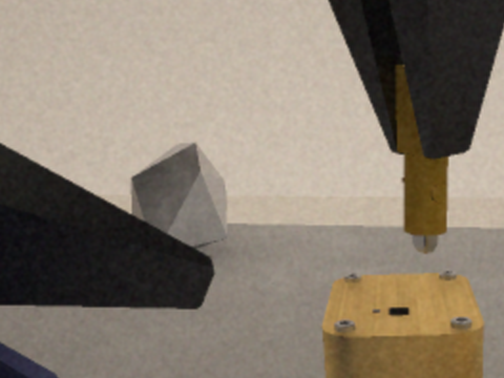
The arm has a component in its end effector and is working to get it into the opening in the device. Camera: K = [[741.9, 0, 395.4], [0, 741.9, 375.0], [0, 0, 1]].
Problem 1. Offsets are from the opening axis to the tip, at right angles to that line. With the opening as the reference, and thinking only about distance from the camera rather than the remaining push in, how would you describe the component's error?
Closer to the camera than the target

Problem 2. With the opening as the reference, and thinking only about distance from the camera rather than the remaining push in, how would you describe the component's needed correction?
Further from the camera

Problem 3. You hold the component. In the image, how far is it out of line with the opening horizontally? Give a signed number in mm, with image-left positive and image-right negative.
-6.5 mm

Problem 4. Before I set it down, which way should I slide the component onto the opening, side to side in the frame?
Left
